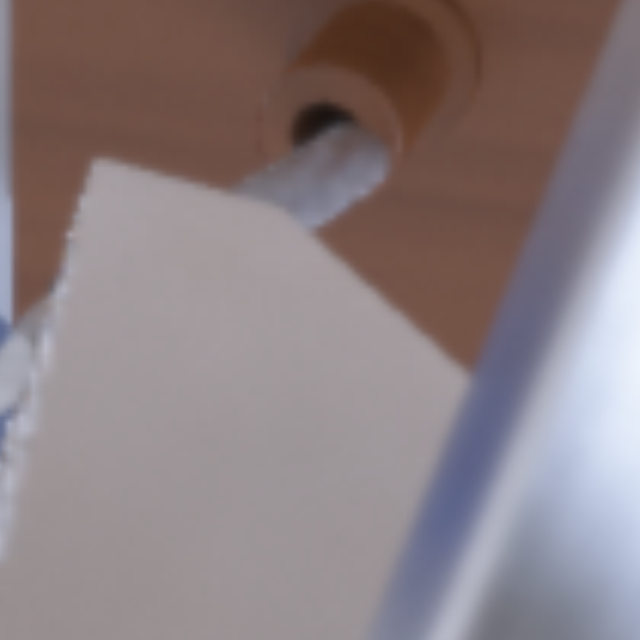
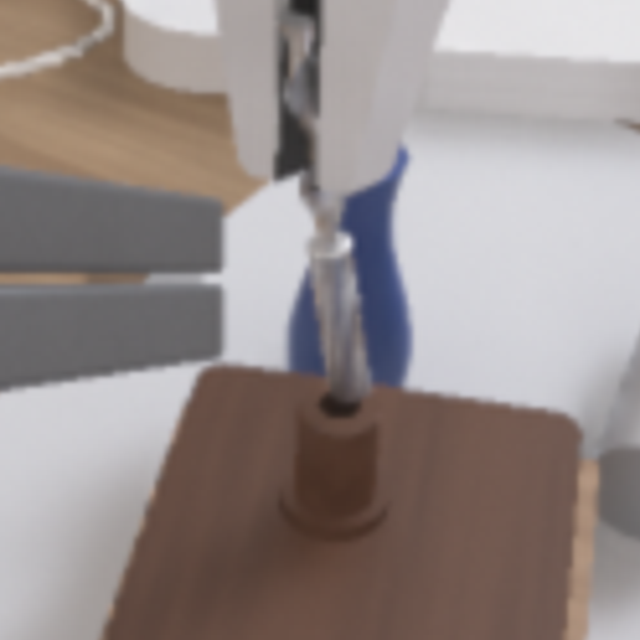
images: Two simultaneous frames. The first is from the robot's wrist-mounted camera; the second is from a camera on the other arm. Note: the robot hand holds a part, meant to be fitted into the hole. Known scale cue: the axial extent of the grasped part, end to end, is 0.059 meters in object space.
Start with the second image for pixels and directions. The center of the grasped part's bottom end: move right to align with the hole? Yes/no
no
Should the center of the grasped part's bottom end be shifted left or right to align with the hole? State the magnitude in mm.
left, 1.3 mm
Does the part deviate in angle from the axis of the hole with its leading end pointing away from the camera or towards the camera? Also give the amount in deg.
away, 4°
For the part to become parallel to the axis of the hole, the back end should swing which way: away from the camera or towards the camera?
away
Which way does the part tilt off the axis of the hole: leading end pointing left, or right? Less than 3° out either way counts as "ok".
right
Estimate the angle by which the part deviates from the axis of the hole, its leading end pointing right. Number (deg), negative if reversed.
9
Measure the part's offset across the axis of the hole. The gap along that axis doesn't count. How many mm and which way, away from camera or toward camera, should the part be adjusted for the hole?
2.3 mm toward the camera.
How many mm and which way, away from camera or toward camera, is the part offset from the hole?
2.3 mm away from the camera.
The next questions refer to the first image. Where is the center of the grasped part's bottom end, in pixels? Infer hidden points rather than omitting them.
[355, 156]
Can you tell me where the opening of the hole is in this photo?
[326, 137]
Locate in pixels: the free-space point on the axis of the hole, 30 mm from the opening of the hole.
[205, 298]
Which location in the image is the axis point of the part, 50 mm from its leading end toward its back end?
[72, 334]
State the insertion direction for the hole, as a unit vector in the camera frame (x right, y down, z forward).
[0.37, -0.41, 0.84]
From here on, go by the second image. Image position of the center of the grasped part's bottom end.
[350, 390]
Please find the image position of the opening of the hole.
[339, 404]
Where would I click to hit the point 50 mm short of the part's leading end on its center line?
[304, 85]
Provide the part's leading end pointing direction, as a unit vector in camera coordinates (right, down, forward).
[0.12, 0.74, 0.66]
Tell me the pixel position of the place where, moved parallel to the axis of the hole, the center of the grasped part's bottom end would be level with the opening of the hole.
[350, 393]
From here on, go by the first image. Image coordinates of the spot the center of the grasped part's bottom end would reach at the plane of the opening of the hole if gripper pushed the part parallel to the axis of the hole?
[357, 154]
